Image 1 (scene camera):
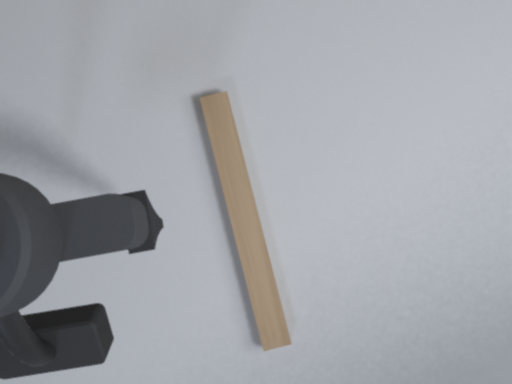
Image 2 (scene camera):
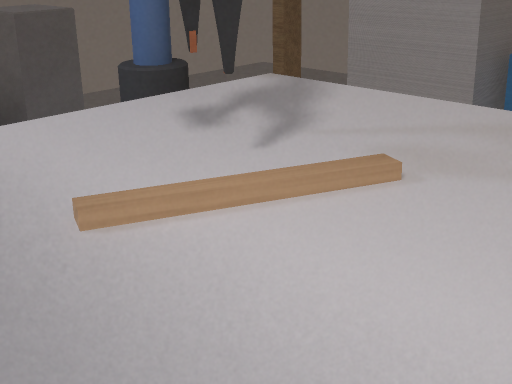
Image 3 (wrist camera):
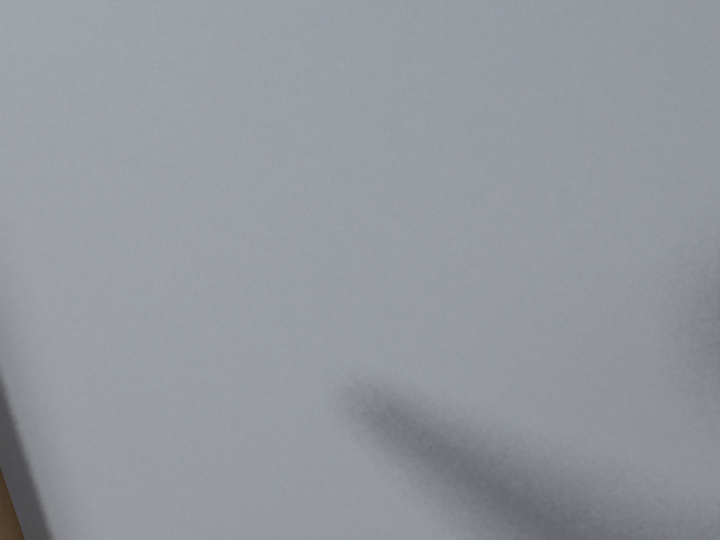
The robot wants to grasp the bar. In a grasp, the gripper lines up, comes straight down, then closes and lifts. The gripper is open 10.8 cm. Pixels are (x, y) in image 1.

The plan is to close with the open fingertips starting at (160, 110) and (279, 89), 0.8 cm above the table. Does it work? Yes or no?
Yes
